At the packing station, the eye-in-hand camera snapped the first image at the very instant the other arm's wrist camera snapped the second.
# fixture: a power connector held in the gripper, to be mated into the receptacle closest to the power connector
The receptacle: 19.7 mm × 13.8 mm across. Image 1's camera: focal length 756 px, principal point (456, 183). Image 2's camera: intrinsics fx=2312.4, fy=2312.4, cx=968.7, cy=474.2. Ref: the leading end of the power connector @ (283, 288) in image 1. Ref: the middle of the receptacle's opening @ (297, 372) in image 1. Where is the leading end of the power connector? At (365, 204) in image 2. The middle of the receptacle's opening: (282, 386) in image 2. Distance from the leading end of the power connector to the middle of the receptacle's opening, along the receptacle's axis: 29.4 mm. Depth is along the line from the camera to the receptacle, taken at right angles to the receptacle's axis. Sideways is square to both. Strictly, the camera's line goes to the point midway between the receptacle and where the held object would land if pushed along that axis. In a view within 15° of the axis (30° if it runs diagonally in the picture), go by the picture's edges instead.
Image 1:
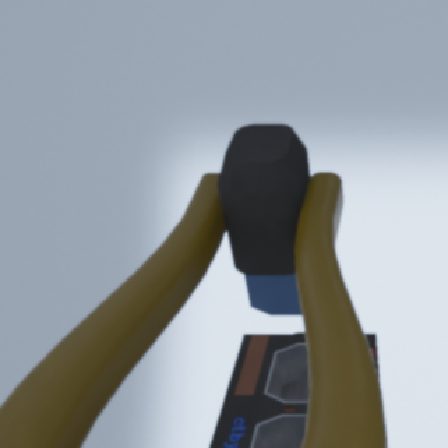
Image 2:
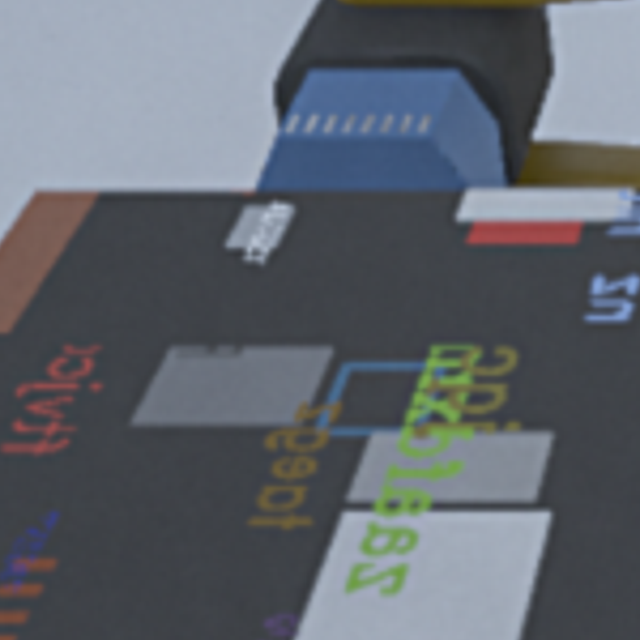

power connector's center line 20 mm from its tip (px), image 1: (273, 223)
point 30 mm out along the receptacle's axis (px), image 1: (283, 286)
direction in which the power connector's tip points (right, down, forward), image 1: [0.00, 0.83, 0.56]
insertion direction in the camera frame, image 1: [0.00, 0.83, 0.56]
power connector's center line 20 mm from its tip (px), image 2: (410, 102)
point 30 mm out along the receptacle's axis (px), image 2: (366, 200)
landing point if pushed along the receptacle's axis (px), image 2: (282, 386)
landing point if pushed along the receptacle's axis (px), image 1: (297, 372)
